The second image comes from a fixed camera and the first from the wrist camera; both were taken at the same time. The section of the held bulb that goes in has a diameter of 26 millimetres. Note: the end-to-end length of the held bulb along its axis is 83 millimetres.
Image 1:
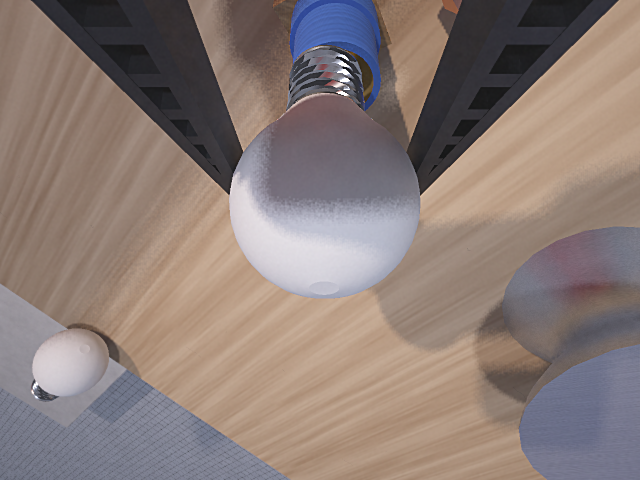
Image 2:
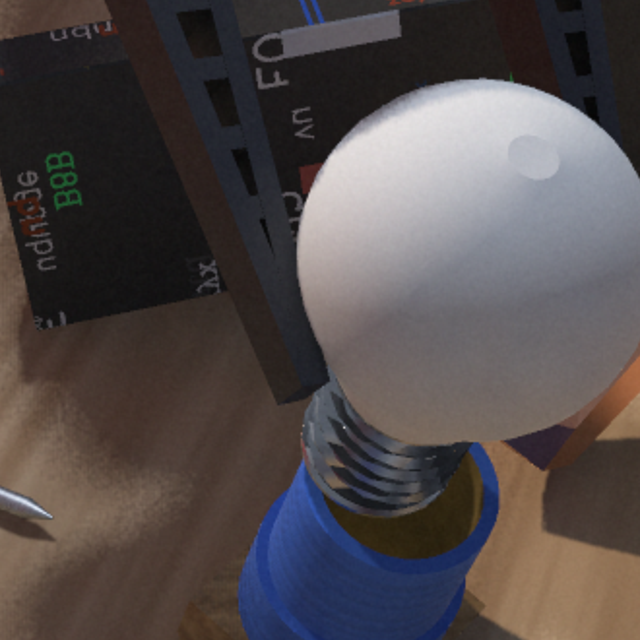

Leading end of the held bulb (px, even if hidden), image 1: (325, 76)
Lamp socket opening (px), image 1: (336, 84)
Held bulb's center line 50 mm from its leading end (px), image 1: (325, 185)
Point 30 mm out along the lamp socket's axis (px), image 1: (337, 139)
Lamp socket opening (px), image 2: (402, 483)
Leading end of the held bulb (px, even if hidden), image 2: (375, 451)
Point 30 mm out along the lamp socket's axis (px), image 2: (453, 385)
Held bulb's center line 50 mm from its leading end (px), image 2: (463, 286)
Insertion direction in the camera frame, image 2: [-0.32, 0.58, 0.75]
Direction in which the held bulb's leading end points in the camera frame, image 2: [-0.33, 0.55, 0.77]
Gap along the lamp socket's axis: 3.2 mm
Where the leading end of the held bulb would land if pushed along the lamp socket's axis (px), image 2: (370, 461)
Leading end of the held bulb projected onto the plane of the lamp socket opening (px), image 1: (325, 71)

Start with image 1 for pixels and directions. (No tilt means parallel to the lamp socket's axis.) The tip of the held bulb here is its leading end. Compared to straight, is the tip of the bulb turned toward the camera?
Yes

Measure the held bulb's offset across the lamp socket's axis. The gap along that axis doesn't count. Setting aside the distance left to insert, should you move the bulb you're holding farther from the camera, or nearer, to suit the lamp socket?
Farther

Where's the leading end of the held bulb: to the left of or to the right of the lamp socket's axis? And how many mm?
Left, 3.6 mm
